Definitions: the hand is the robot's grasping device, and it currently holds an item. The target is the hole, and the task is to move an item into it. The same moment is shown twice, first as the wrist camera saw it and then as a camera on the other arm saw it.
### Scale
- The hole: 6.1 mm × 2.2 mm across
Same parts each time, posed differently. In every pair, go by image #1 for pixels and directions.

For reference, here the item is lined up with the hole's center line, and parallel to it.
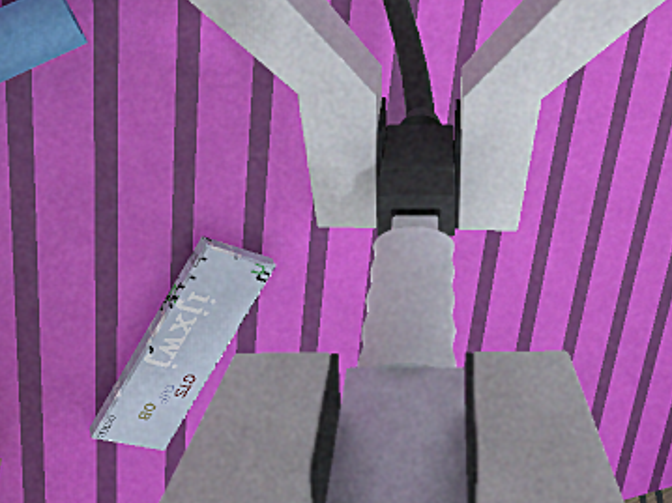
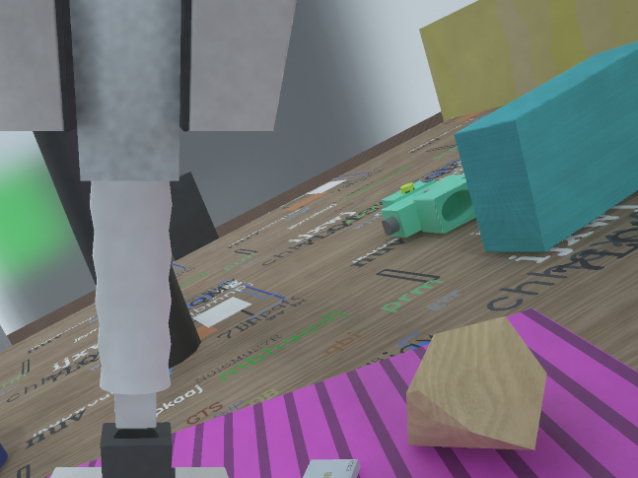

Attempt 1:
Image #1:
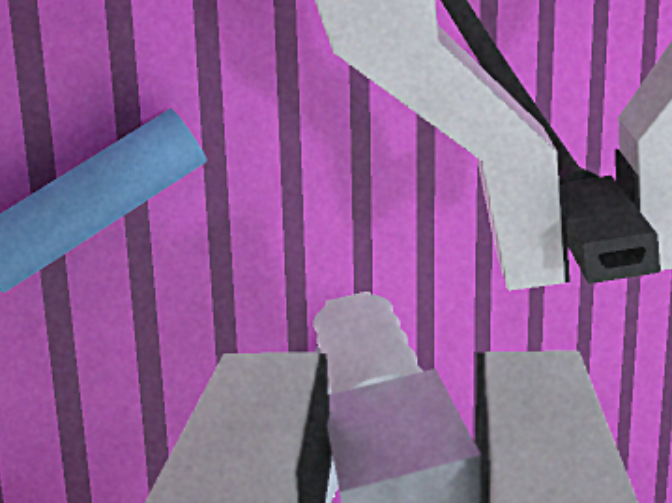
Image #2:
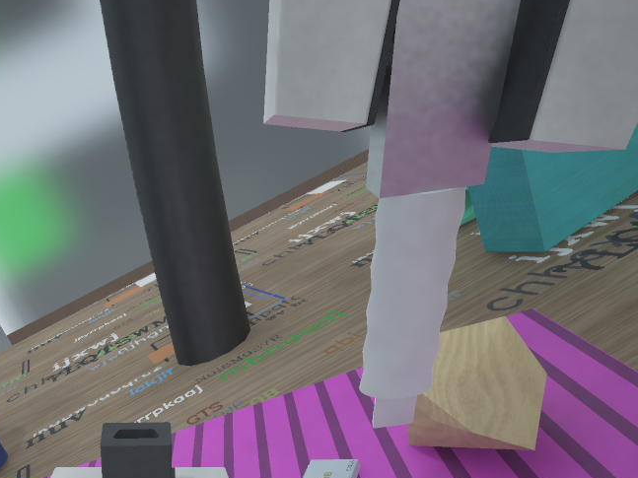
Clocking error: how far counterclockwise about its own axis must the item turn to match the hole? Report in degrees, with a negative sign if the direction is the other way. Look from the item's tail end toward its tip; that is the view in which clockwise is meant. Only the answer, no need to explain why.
-1.4
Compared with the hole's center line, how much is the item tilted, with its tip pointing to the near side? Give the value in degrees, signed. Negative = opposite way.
-6.4
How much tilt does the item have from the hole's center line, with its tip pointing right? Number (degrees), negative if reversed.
-8.3
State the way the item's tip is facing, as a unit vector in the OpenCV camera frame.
[-0.21, -0.10, 0.97]

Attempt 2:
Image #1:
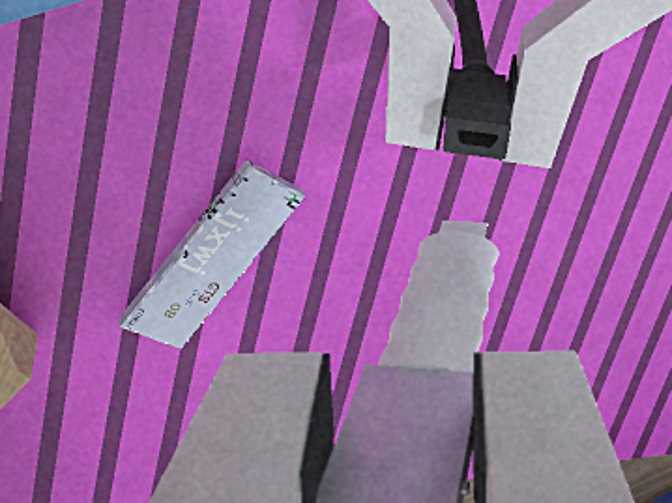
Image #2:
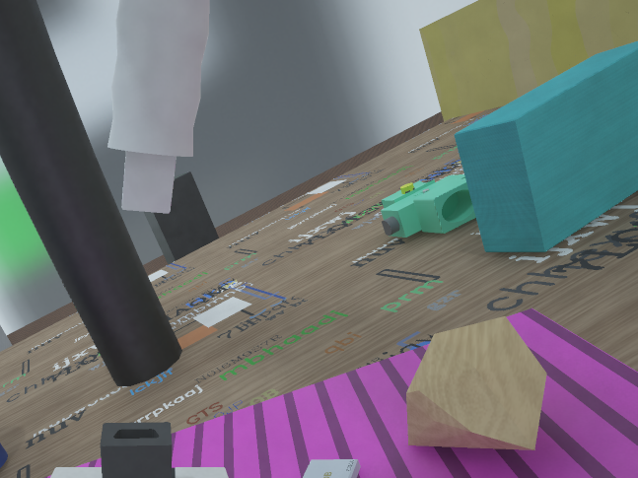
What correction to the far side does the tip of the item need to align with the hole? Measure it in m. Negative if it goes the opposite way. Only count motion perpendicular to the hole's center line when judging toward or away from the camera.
0.001
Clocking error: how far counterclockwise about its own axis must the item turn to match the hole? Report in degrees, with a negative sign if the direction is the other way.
-7.8
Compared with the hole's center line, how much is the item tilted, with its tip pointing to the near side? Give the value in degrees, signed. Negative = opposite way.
-0.6
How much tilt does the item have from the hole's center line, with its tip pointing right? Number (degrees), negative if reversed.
6.4
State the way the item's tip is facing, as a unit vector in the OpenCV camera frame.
[0.12, -0.34, 0.93]
